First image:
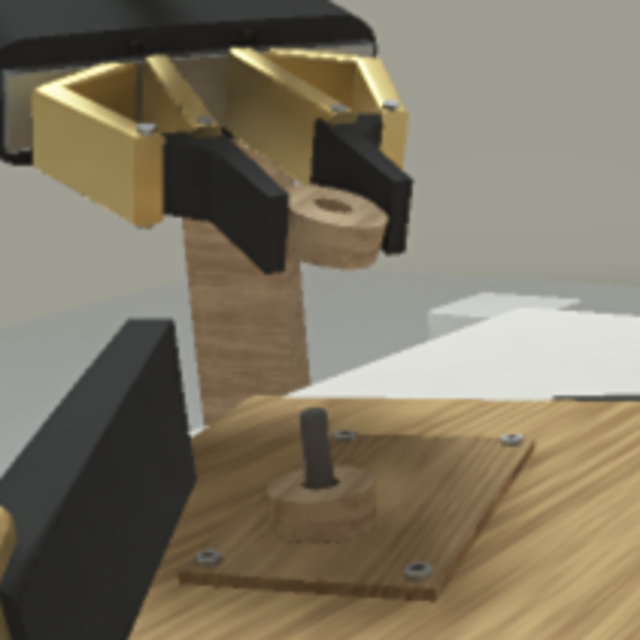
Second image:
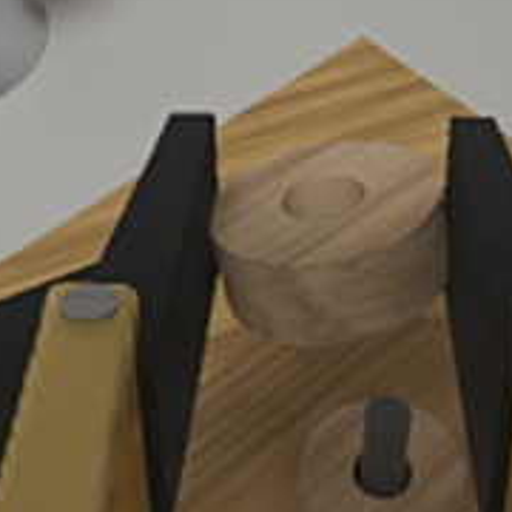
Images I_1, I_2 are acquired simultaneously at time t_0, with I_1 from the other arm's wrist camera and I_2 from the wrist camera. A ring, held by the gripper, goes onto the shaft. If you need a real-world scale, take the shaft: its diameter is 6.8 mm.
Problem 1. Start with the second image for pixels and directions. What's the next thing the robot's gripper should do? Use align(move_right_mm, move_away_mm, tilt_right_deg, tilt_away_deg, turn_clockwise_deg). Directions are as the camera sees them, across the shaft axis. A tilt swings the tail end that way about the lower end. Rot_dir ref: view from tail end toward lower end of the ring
align(7.3, 4.0, 11, -18, 0)
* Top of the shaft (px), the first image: (313, 410)
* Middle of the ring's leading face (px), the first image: (323, 247)
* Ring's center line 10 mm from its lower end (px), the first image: (332, 207)
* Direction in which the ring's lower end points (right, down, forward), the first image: [-0.28, 0.86, 0.43]
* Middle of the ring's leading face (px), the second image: (338, 275)
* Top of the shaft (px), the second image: (388, 413)
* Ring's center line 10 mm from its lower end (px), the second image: (323, 200)
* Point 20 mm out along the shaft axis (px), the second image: (396, 334)
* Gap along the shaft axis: 36.9 mm
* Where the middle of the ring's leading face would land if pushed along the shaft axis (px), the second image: (334, 435)
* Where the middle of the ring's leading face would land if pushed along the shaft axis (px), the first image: (335, 401)

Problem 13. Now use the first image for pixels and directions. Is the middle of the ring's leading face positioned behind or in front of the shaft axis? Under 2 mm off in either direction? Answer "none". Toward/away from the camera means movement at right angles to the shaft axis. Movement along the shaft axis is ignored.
Behind

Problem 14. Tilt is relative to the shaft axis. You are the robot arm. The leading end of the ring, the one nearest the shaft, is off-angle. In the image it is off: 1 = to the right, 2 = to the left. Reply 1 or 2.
2
